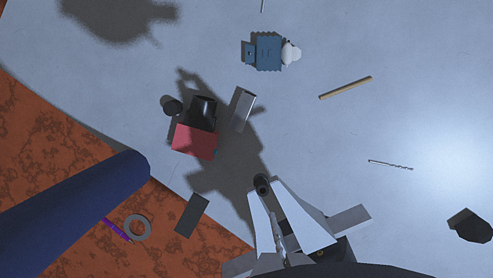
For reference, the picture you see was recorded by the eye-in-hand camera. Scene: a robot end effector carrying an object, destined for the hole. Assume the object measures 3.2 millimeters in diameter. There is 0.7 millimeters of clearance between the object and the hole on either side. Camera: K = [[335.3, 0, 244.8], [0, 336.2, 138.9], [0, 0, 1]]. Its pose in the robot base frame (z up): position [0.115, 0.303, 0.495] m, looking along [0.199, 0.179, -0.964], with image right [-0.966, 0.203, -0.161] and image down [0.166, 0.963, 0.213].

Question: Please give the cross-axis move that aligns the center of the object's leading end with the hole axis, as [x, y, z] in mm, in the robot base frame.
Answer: [2.2, 7.0, 0.4]
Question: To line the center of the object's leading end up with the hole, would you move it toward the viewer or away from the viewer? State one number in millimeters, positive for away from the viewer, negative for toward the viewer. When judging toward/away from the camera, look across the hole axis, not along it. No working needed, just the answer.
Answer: 7.0
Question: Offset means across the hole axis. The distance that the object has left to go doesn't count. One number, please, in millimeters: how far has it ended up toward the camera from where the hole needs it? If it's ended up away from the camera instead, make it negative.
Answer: +7.0 mm
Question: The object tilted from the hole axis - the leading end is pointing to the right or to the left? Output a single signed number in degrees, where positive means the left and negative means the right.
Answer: 0
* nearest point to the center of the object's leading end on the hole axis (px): [270, 227]
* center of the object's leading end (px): [271, 214]
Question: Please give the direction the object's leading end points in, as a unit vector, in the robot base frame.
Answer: [0.18, 0.00, -0.98]
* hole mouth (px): [262, 190]
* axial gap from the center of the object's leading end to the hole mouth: 57.8 mm
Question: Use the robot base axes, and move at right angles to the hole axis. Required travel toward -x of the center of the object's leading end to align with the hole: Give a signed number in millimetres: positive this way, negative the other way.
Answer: -2.2
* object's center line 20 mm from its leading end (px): [275, 232]
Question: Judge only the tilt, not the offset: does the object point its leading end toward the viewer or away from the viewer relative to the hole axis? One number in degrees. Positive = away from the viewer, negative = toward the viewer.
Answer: 0
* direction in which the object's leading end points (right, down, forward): [-0.01, -0.18, 0.98]
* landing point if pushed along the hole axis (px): [264, 180]
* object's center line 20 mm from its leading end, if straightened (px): [275, 232]
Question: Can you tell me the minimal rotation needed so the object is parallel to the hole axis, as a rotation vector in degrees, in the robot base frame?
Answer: [0, 0, 0]
